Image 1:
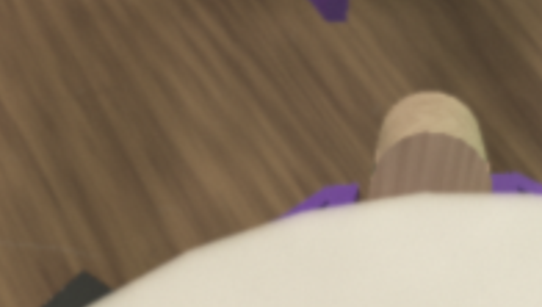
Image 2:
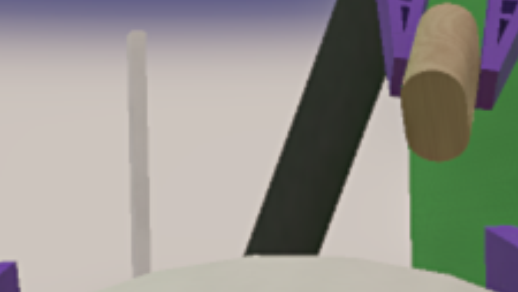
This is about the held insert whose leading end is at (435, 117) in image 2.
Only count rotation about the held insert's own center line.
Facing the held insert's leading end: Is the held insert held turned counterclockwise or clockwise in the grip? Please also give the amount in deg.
14° counterclockwise
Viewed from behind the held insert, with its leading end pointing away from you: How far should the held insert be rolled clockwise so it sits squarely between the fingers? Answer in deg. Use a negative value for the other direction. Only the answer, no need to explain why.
-14
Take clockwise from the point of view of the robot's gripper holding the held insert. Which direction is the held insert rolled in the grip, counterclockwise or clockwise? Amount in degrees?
14° clockwise
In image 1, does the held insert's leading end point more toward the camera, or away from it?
away
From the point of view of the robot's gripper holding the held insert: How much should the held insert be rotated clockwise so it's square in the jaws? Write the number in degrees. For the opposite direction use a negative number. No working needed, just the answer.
-14
